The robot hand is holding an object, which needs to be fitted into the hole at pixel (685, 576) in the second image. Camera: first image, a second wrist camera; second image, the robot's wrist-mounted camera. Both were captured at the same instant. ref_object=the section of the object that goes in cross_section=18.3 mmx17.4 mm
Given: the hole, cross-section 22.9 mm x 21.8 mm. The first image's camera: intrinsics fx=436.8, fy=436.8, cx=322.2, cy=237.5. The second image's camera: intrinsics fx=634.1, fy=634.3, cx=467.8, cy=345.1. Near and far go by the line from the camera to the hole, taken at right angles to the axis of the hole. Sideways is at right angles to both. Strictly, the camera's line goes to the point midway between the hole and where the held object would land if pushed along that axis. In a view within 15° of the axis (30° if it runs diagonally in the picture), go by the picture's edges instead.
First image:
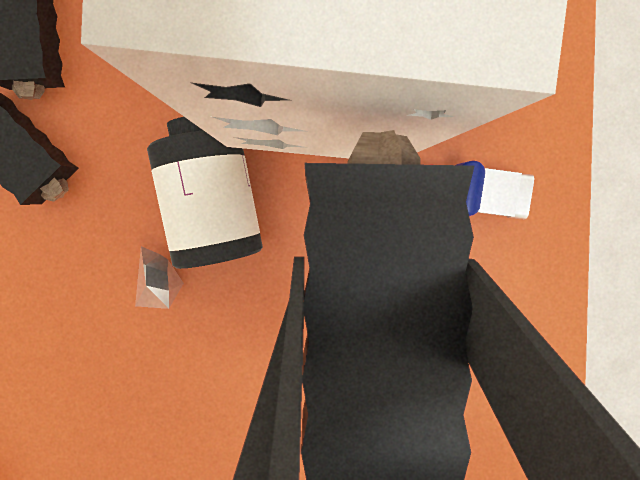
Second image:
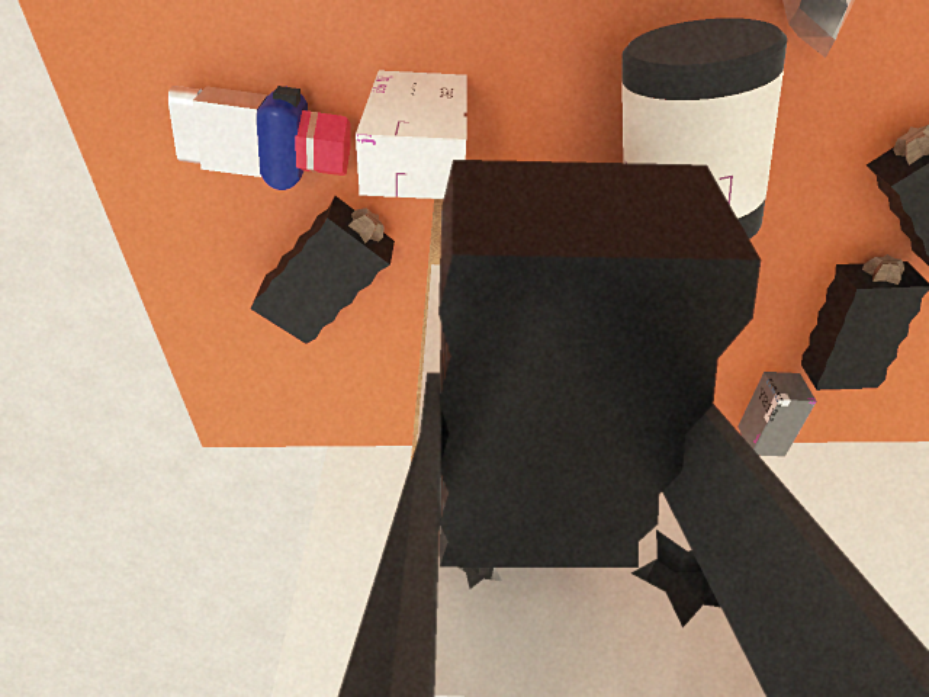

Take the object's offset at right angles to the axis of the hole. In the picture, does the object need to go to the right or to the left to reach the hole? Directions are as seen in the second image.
It needs to go to the right.

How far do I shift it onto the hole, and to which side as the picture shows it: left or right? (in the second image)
31.9 mm to the right

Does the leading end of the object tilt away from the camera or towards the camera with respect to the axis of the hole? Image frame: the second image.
away

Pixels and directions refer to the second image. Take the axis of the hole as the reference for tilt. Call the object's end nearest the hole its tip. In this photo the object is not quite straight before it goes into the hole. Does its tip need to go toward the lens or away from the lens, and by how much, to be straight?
Toward the lens, 6°

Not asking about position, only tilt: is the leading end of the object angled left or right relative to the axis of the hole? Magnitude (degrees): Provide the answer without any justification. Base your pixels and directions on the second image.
right, 1°
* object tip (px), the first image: [381, 135]
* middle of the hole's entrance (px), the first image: [239, 94]
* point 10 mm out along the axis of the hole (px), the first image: [236, 139]
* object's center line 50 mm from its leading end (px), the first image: [379, 341]
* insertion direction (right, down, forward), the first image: [0.09, -0.99, -0.08]
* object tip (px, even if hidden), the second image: [529, 535]
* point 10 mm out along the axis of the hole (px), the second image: [701, 549]
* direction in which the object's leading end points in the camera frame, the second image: [-0.03, 0.72, 0.70]
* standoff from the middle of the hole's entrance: 5.3 mm
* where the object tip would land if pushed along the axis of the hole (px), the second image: [525, 549]
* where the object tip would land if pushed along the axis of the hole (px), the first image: [383, 113]

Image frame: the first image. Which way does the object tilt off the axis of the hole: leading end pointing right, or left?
left

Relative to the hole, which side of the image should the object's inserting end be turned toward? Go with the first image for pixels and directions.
Right

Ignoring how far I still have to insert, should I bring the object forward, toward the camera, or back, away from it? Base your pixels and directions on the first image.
I should bring it forward.
